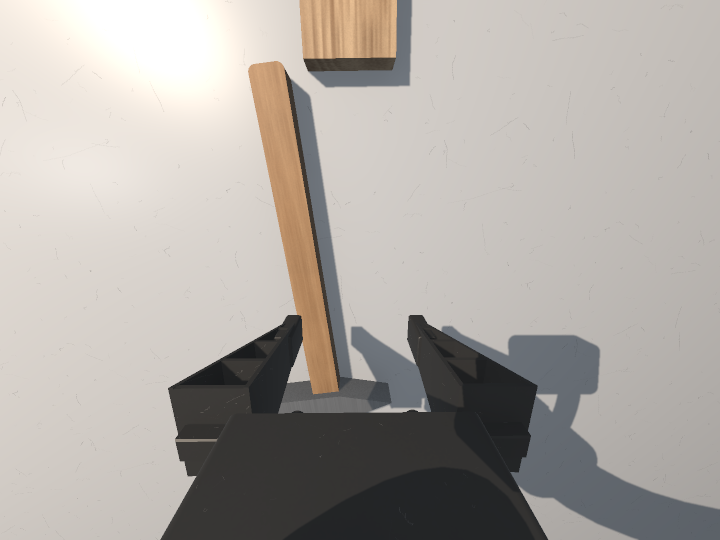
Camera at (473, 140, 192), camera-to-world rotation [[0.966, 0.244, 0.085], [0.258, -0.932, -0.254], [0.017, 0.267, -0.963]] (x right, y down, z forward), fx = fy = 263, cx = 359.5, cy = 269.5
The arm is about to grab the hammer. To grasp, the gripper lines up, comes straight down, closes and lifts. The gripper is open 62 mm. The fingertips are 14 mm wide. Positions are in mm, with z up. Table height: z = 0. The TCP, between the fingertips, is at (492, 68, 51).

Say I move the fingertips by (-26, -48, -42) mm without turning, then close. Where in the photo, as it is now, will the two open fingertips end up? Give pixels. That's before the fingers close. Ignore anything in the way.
(266, 348) and (346, 348)

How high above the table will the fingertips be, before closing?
10 mm

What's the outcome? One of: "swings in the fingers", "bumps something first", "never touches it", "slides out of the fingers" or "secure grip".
secure grip

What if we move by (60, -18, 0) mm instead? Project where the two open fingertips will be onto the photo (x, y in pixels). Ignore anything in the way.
(391, 374) and (489, 373)

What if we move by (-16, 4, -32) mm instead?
(289, 295) and (378, 295)

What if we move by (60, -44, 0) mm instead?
(379, 408) and (474, 408)

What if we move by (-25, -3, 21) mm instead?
(243, 342) and (366, 342)

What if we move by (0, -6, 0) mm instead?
(300, 337) and (404, 336)

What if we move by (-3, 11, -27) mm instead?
(308, 293) and (400, 293)
